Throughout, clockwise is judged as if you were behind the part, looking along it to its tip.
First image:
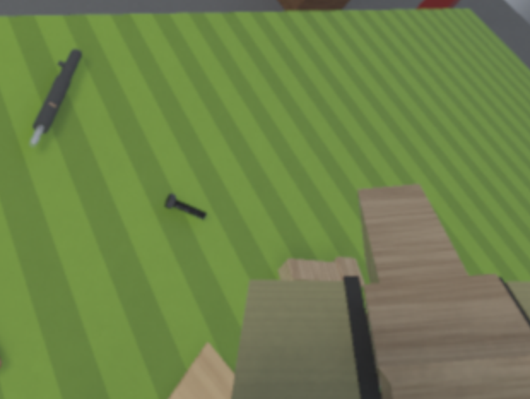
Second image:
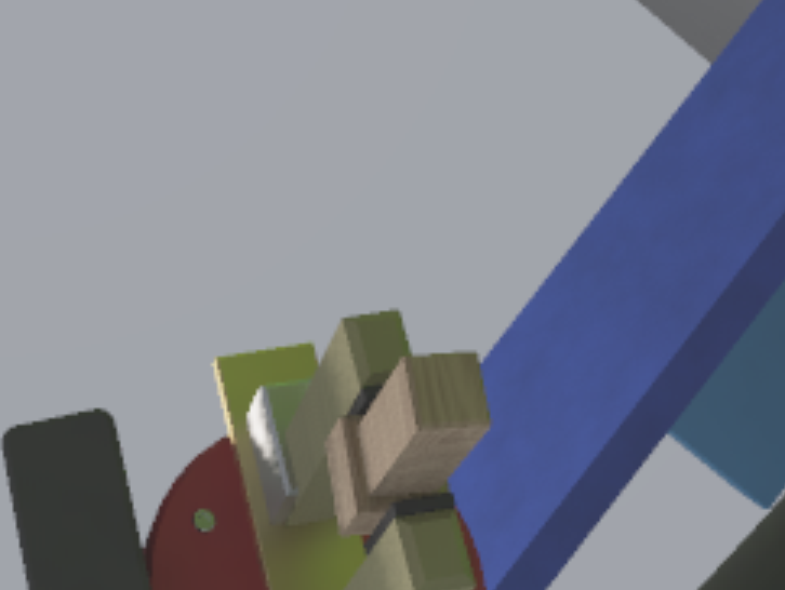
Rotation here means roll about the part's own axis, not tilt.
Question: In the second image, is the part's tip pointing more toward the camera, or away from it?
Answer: Toward

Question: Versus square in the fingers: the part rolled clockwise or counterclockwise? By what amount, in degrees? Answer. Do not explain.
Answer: Counterclockwise, 5 deg

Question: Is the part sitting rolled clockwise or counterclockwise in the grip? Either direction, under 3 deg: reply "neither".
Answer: Counterclockwise
